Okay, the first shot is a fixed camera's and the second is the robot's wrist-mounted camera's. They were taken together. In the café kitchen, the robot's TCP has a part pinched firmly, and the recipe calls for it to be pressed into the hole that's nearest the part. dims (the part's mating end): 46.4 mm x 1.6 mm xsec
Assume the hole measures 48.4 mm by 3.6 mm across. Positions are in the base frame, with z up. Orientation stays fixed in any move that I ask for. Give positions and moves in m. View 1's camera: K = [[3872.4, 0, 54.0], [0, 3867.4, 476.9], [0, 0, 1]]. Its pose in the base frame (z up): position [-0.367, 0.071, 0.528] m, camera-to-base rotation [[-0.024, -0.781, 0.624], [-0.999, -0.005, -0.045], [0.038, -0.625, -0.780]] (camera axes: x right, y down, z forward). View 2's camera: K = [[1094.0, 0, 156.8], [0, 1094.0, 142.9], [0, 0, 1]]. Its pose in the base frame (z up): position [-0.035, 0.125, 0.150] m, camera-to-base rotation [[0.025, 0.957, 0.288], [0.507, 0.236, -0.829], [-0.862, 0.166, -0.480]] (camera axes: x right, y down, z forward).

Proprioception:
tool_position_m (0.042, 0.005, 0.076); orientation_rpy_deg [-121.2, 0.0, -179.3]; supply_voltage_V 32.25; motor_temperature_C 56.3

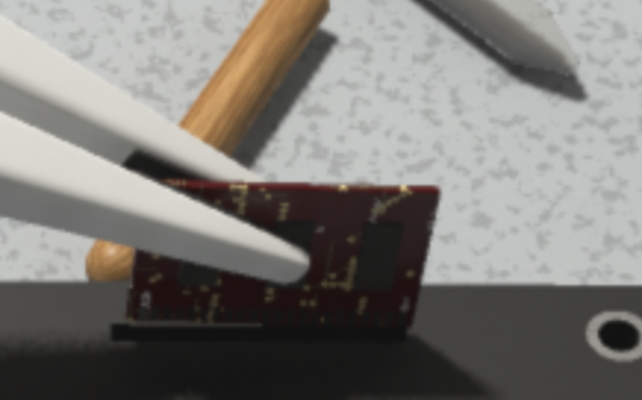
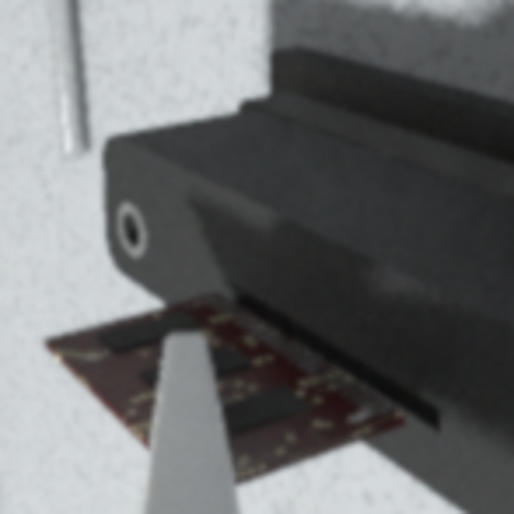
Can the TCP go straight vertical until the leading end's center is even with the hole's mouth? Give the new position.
(0.042, 0.005, 0.073)
